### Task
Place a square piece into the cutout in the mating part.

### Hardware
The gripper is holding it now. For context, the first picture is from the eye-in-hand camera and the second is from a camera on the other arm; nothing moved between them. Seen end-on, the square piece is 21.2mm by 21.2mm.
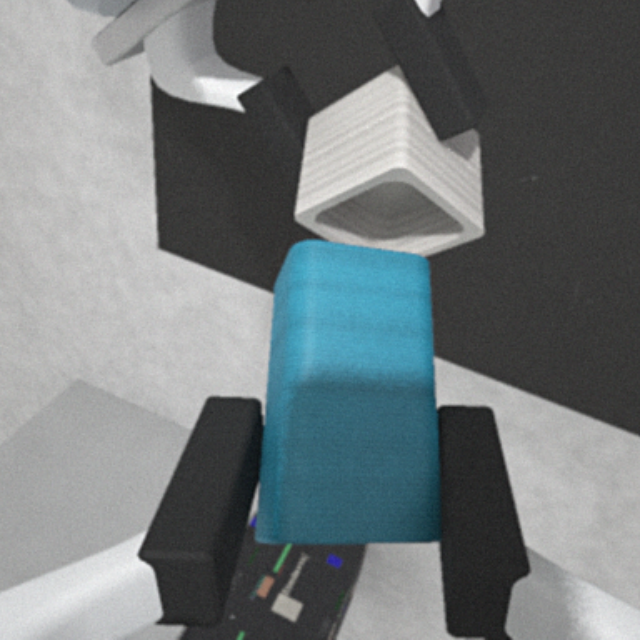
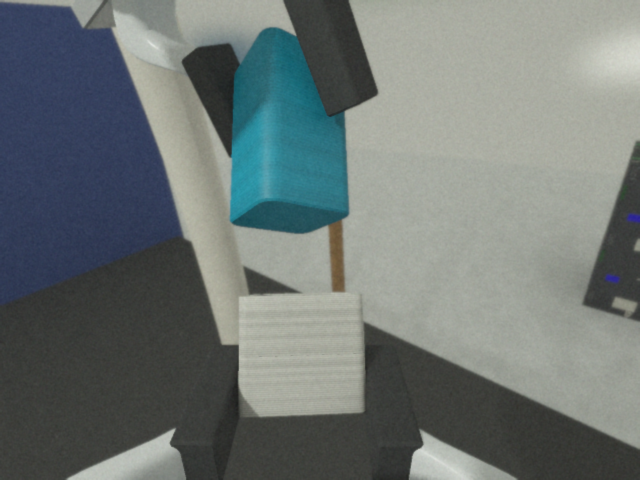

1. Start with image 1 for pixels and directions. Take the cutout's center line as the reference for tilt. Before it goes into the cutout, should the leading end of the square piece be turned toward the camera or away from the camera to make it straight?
away
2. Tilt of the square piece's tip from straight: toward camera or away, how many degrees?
Toward, 4°
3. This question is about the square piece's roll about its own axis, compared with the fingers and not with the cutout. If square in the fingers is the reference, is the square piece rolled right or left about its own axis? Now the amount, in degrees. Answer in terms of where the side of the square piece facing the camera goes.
right, 18°
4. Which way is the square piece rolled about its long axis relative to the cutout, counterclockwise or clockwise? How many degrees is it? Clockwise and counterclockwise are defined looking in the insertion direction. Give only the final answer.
counterclockwise, 32°
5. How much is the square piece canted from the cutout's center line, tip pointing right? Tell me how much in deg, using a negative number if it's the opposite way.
-3
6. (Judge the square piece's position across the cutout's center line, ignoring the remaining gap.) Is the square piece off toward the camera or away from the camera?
toward the camera
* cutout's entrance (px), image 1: [389, 225]
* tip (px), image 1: [348, 273]
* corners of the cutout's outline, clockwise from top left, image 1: [305, 218], [399, 174], [473, 233], [382, 265]
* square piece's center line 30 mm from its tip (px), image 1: [345, 477]
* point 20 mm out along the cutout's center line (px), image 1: [385, 324]
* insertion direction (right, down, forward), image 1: [0.05, -0.86, 0.50]
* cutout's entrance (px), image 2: [301, 294]
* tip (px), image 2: [288, 220]
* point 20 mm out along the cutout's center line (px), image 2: [300, 215]
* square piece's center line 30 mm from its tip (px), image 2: [287, 98]
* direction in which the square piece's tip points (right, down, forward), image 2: [0.02, 0.98, -0.21]
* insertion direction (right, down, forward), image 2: [0.02, 0.99, -0.13]
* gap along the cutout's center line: 16 mm
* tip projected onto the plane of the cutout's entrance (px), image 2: [289, 295]
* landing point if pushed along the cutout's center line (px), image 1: [355, 189]
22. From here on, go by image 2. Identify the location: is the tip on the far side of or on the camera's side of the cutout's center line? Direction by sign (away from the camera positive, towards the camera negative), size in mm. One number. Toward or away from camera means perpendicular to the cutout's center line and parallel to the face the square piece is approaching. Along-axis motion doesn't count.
-12
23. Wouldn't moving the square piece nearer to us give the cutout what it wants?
No
